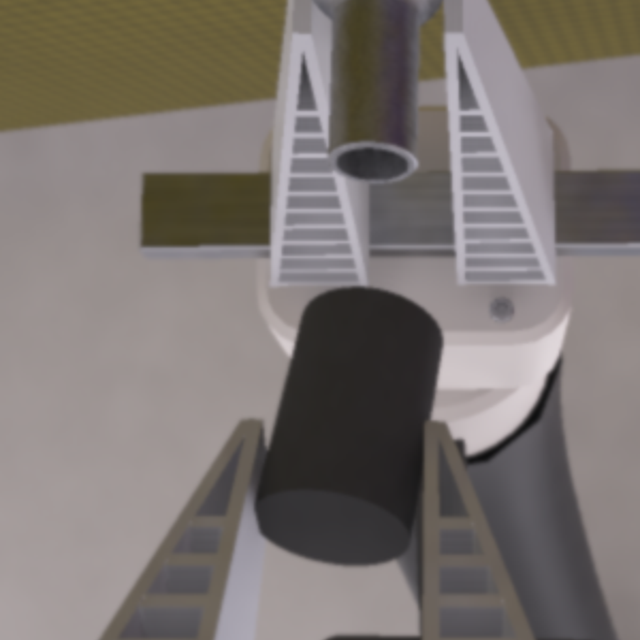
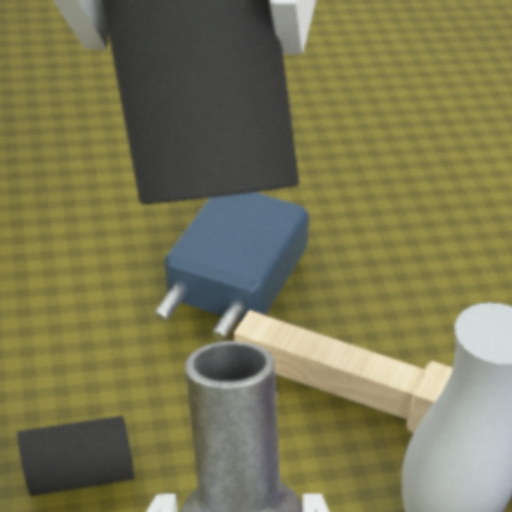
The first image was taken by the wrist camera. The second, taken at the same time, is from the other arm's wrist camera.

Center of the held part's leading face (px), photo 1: [373, 331]
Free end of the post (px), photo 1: [372, 164]
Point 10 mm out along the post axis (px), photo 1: [370, 240]
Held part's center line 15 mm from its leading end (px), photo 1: [351, 435]
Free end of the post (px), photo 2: [229, 362]
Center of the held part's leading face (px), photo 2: [220, 195]
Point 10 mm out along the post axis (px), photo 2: [224, 287]
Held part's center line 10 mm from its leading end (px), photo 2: [204, 94]
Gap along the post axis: 21.2 mm
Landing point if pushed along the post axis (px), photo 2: [233, 366]
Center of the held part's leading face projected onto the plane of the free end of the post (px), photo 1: [376, 168]
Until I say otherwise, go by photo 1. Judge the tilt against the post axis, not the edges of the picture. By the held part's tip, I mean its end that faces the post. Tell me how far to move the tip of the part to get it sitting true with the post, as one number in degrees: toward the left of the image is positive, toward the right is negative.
8°
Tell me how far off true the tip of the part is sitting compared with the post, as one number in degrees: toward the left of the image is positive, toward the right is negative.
-8°
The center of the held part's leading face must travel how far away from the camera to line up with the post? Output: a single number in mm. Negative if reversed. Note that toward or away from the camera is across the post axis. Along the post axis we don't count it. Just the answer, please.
-1.0
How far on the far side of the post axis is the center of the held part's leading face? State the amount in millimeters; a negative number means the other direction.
1.0
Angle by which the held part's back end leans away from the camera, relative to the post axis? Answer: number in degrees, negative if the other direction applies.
-19
